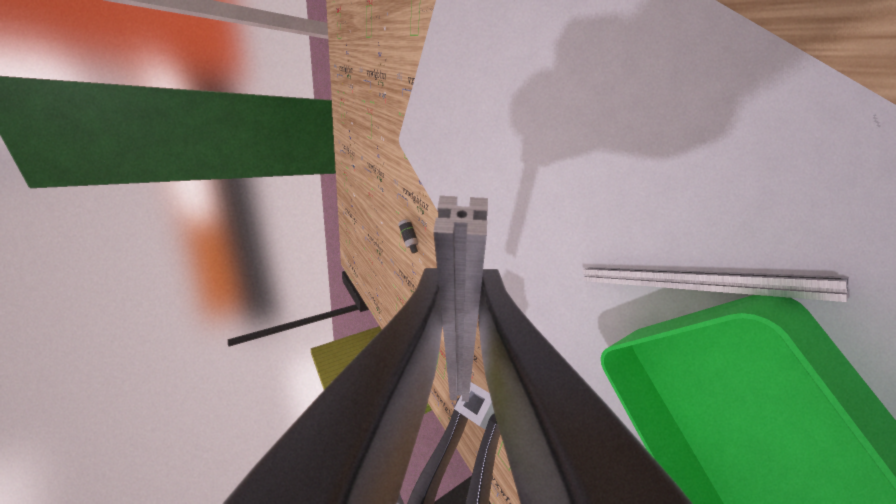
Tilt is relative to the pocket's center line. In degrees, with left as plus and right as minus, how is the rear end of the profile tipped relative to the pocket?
-18°
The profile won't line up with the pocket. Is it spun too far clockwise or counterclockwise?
It's spun 27° too far counterclockwise.
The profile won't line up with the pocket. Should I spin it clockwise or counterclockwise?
Spin it 27° clockwise.
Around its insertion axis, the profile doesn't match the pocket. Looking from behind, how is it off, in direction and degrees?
Counter-clockwise by 27°
